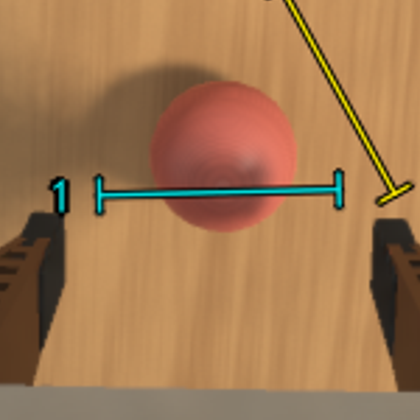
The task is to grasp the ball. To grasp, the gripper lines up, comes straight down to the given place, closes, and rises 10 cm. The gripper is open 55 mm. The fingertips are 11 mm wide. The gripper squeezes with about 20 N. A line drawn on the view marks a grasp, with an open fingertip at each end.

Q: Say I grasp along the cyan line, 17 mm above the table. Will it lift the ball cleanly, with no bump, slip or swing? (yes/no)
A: yes
